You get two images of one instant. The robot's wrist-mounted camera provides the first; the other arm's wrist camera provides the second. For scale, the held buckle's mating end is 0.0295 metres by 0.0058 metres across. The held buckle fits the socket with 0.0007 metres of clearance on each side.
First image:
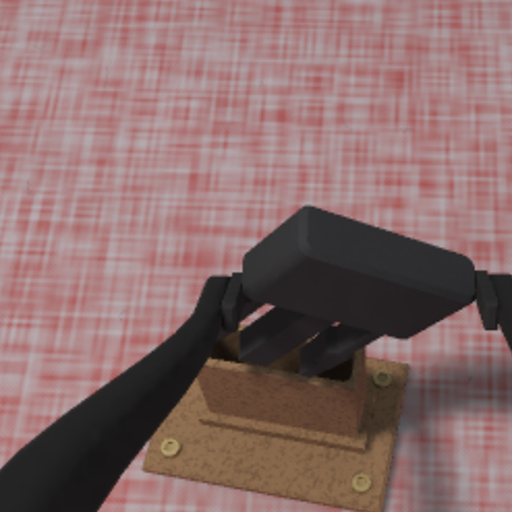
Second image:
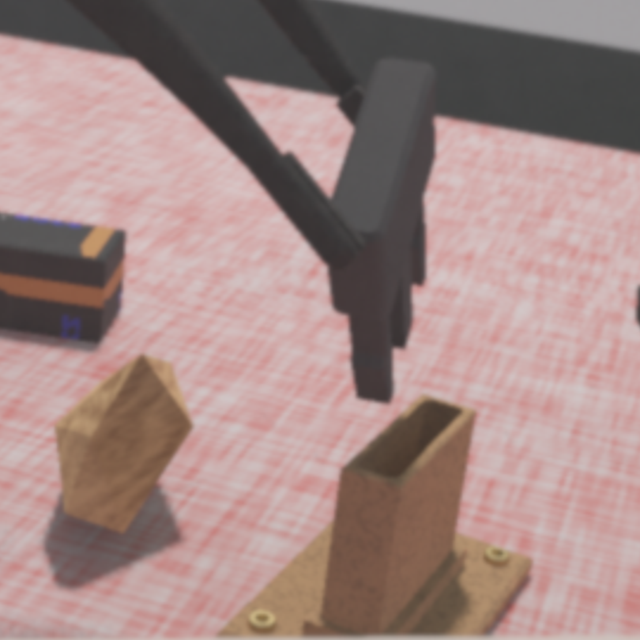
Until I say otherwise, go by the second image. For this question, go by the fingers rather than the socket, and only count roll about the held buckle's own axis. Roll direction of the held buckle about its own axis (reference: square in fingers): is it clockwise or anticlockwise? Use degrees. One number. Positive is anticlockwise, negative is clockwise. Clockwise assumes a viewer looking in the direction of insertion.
-1

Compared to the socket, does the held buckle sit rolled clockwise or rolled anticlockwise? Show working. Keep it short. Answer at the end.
Across its leading end, its midline runs from [374, 331] to [409, 337]
Matched to the socket, that would run from [376, 328] to [408, 340]
So it's rolled about 11° anticlockwise
Answer: Anticlockwise

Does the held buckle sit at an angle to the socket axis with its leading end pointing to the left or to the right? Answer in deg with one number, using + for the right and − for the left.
6

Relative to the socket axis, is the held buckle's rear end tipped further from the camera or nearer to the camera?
Nearer

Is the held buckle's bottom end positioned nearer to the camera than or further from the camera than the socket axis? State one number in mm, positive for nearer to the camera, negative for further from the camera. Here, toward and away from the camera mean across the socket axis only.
-4.5

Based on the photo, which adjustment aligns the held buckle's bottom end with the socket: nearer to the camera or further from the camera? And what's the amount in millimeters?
Nearer, 4.5 mm
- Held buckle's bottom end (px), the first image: [252, 349]
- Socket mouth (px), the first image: [278, 353]
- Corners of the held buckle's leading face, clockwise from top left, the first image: [188, 319], [312, 350], [312, 378], [186, 349]
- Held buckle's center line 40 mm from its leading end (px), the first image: [370, 270]
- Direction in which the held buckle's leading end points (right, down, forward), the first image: [-0.54, 0.35, 0.76]
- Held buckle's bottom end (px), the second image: [392, 334]
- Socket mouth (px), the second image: [412, 436]
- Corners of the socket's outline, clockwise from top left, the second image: [352, 466], [426, 397], [466, 409], [395, 480]
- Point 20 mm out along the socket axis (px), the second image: [429, 324]
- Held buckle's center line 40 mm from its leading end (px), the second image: [381, 173]
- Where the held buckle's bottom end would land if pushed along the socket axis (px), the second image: [380, 419]
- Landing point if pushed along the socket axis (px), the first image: [259, 381]
